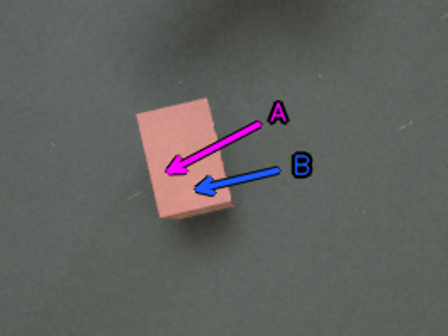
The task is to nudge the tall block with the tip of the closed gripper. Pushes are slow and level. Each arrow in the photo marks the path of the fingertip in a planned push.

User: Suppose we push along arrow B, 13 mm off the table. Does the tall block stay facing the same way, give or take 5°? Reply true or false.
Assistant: false
